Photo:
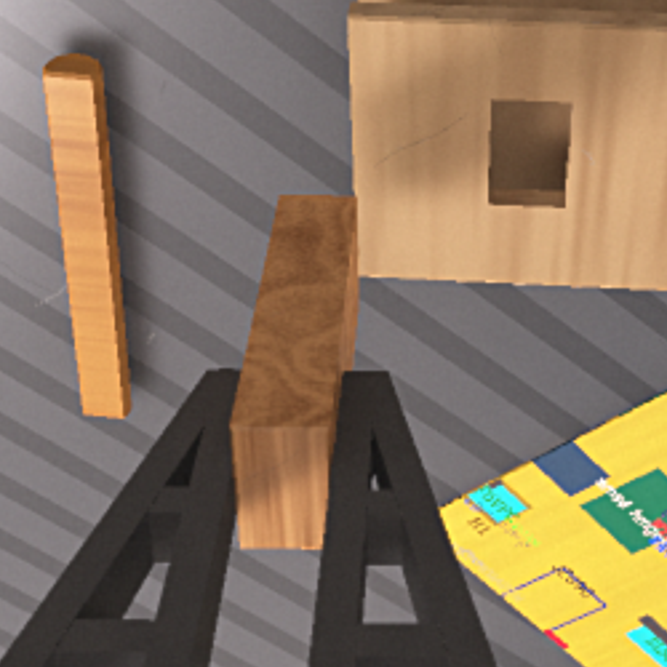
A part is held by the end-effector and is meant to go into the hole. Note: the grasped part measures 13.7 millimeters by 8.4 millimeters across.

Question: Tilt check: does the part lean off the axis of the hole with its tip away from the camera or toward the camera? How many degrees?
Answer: Away, 7°

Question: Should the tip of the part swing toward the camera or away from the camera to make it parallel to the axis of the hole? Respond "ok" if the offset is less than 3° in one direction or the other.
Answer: Toward

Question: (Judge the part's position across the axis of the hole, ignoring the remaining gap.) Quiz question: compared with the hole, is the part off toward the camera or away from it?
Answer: Away from it

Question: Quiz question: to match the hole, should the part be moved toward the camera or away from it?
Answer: Toward it

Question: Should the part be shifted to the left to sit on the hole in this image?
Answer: No

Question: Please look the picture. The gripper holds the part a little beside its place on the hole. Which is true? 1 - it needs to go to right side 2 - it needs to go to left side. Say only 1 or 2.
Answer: 1

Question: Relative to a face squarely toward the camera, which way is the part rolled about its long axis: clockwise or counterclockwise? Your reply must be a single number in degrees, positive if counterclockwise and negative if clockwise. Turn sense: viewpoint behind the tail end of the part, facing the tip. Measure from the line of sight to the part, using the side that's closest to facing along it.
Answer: +9

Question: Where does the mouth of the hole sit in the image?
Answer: (529, 155)

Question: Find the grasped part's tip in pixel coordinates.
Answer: (320, 248)

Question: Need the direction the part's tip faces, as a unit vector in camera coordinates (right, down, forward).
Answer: [0.01, -0.54, 0.84]

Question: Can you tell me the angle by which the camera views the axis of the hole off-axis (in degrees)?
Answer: 34°

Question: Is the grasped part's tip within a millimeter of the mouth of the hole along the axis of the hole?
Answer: No

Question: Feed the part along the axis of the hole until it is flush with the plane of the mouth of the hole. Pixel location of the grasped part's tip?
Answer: (333, 186)

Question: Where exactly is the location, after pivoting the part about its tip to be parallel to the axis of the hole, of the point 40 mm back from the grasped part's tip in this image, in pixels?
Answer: (262, 521)
